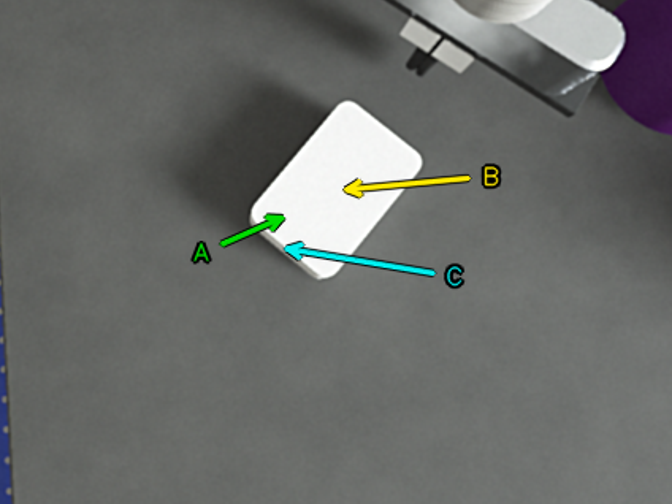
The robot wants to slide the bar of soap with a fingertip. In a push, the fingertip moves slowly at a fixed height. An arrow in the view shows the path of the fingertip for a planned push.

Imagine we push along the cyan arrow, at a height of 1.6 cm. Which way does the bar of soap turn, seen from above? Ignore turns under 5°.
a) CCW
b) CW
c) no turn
b
